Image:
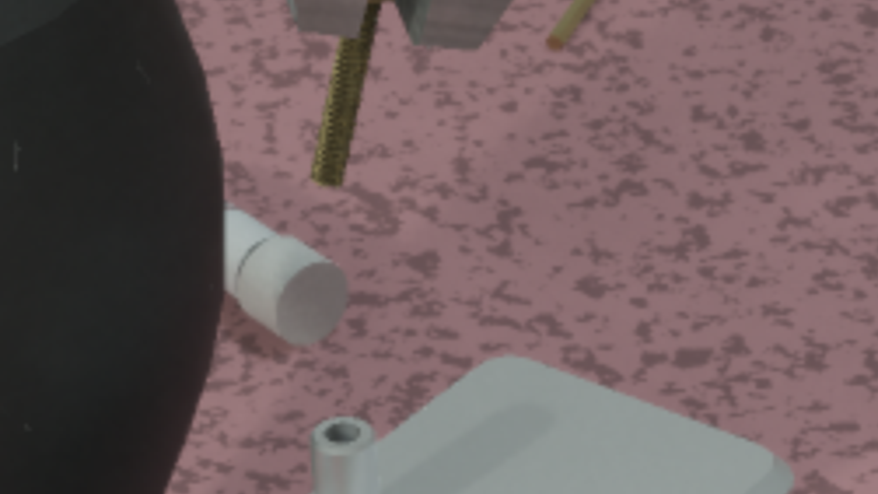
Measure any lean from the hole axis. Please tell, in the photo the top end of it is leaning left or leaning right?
right
